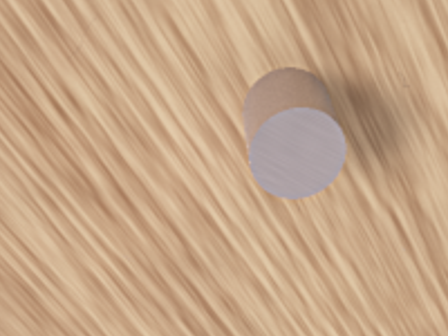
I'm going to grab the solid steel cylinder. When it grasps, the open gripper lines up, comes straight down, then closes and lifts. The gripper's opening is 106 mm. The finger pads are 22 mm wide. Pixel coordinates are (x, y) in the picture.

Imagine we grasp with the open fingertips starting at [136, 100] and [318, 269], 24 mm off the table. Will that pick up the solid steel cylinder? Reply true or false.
false
